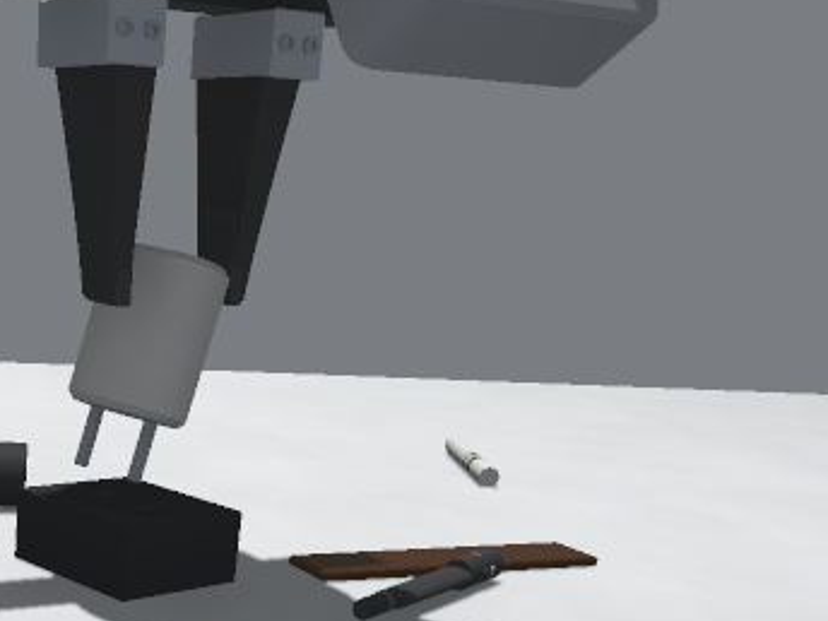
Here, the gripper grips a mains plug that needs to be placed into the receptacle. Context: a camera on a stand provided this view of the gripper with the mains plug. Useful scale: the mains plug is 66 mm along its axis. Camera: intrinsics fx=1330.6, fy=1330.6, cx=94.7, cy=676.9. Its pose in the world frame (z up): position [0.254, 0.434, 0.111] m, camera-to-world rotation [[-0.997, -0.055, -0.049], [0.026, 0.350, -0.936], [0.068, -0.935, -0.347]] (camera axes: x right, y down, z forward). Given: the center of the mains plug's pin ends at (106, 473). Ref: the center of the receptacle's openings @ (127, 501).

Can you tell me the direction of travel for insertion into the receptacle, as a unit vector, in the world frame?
[0.00, 0.00, -1.00]
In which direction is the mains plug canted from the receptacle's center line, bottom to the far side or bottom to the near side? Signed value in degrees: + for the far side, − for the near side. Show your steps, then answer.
If it were straight, the mains plug would be seen about 78° from end-on
It's seen about 90° from end-on
Its rear end leans 90 - 78 = 12° to the far side, so its bottom points to the near side
Answer: -12
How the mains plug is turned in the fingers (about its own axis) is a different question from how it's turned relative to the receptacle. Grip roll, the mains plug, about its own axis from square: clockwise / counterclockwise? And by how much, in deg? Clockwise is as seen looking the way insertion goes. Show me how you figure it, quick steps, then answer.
Across its bottom, its midline runs from (74, 464) to (138, 483)
Square in the fingers, that would run from (88, 468) to (125, 479)
So it's rolled about 31° counterclockwise
Answer: counterclockwise, 31 degrees
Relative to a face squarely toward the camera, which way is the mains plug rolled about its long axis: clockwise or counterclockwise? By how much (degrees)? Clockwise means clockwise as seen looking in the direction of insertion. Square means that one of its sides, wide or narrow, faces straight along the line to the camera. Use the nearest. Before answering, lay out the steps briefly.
Across its bottom, its midline runs from (74, 464) to (138, 483)
Square to the camera, that would run from (69, 462) to (142, 484)
So it's rolled about 29° clockwise
Answer: clockwise, 29 degrees
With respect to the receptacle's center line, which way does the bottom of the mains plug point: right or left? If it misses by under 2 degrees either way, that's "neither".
left
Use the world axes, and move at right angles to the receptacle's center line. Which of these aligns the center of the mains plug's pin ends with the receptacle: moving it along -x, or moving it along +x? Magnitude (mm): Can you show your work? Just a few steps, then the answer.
Move right ≈ 6.8 mm, along [-1.00, 0.06, 0.00]
Move to the far side ≈ -7.5 mm, along [-0.06, -1.00, 0.00]
x: 6.8 × -1.0 + -7.5 × -0.06 = -6.4 mm
Answer: -x, 6.4 mm
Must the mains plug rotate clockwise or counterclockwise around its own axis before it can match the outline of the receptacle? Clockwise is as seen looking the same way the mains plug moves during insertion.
clockwise
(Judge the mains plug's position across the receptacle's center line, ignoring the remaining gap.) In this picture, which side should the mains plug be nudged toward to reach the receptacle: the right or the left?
It should be nudged toward the right.
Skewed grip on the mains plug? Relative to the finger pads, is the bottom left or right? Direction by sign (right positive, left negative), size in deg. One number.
-19
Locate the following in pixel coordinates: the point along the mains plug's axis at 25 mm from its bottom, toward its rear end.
(130, 393)
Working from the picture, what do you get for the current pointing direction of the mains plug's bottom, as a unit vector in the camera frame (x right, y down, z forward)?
[-0.29, 0.95, 0.14]
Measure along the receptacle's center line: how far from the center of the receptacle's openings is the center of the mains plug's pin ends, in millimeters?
6.2 mm
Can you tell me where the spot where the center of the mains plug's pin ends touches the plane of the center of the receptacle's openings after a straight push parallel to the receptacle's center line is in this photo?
(105, 493)
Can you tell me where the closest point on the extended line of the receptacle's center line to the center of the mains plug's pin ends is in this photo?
(128, 480)
